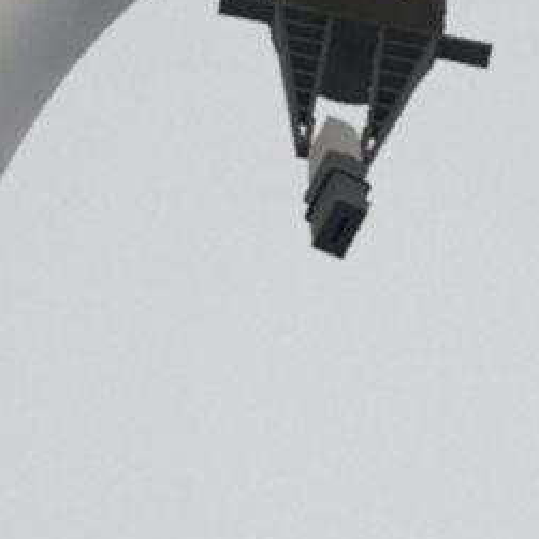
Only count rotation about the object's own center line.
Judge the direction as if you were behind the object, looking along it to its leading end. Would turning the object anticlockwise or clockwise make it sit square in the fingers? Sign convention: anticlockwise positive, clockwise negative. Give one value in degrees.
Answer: -15.4
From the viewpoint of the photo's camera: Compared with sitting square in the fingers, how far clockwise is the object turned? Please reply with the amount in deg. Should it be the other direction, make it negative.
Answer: +15.4
